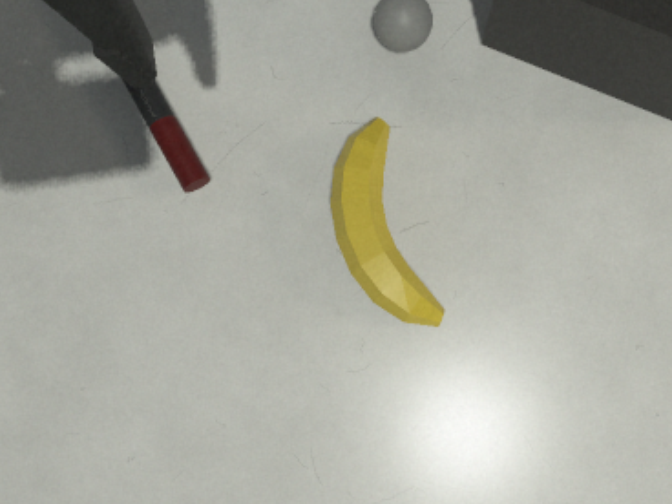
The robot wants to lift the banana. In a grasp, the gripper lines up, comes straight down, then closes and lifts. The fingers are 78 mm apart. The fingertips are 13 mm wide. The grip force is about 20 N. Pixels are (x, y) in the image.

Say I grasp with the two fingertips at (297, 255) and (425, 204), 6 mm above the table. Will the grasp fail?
No.
